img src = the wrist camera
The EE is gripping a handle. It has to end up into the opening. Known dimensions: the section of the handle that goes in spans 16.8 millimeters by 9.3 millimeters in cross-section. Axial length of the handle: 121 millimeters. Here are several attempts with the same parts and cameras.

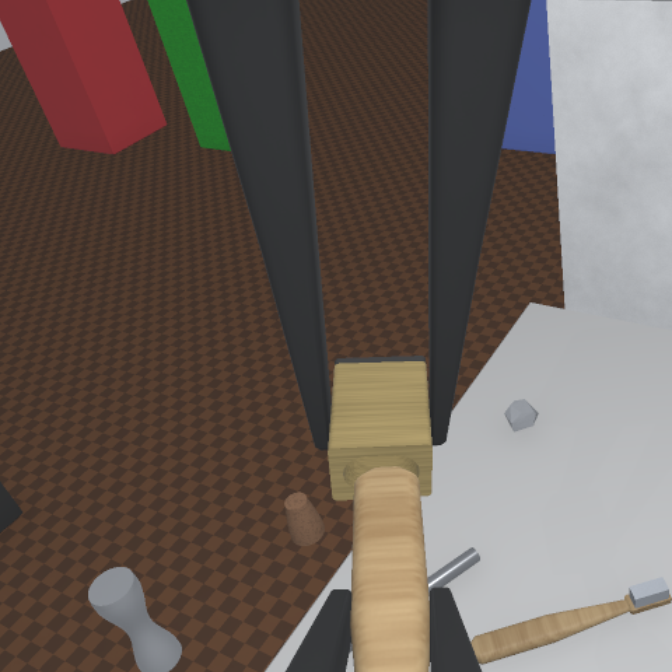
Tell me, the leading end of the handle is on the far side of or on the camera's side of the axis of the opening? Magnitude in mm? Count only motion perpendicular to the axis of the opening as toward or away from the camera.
7.0 mm to the camera's side
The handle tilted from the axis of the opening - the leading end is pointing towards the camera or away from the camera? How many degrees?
7 degrees away
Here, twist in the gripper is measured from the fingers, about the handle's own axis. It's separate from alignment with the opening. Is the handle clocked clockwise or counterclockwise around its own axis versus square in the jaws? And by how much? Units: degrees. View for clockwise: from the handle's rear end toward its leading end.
0 degrees
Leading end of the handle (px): (386, 475)

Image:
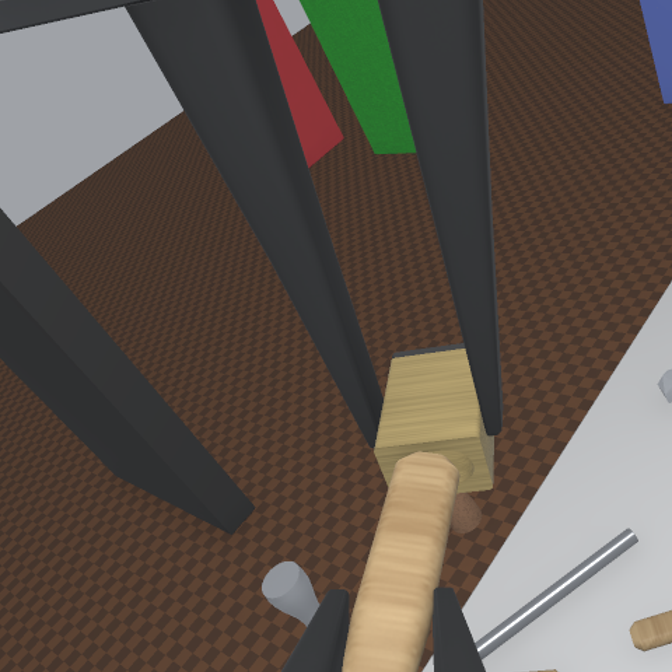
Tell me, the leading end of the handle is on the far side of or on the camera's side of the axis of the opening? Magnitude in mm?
3.9 mm to the camera's side
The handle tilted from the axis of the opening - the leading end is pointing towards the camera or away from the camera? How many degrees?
1 degree away
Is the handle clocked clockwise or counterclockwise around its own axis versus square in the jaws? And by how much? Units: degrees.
0 degrees
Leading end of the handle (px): (430, 460)

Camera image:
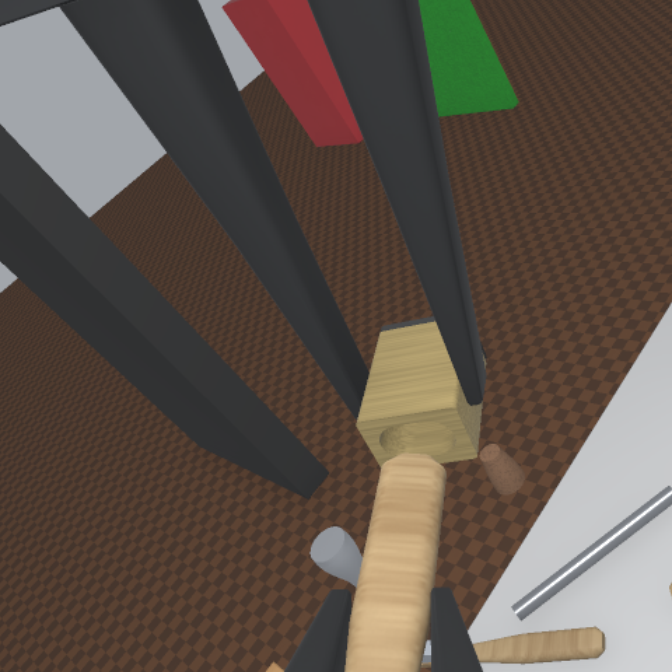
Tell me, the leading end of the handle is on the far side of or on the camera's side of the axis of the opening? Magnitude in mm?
0.3 mm to the far side
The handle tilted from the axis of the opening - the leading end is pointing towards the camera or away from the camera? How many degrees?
6 degrees away
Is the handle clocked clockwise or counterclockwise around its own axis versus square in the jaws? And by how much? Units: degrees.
0 degrees
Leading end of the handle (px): (415, 461)

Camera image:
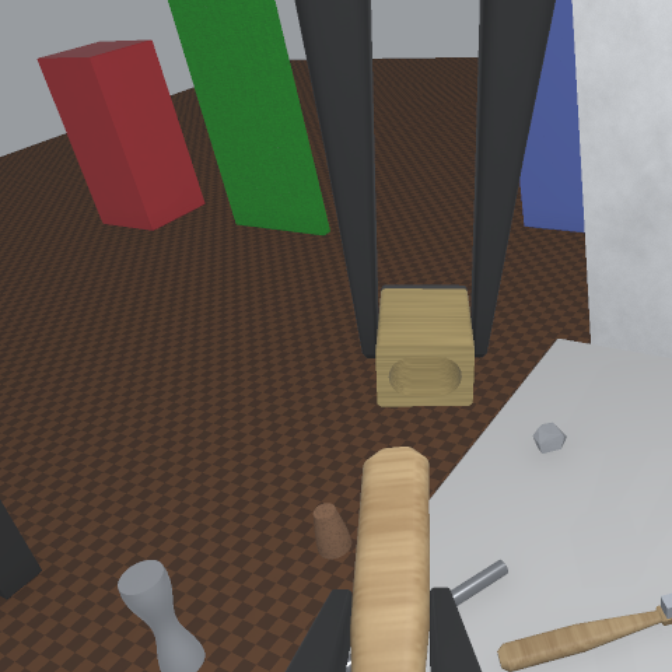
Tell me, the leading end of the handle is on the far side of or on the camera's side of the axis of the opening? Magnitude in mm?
4.9 mm to the far side
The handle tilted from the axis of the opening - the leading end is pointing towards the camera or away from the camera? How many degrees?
9 degrees towards
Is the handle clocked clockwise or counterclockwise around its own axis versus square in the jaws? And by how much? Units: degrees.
8 degrees counterclockwise
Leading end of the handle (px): (396, 454)

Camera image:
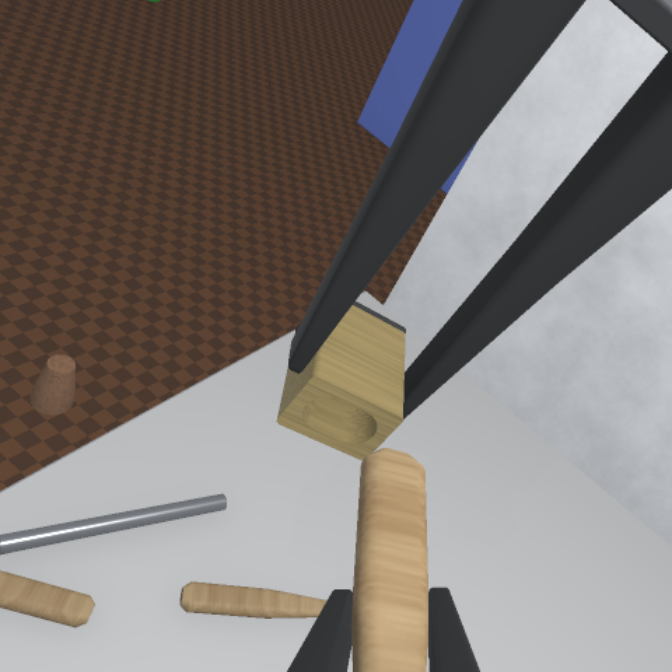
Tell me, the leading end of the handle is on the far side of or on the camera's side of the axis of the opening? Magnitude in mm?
0.1 mm to the far side
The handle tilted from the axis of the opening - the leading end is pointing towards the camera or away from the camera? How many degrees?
2 degrees away
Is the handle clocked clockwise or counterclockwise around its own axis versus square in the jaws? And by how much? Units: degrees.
23 degrees clockwise
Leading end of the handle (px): (393, 457)
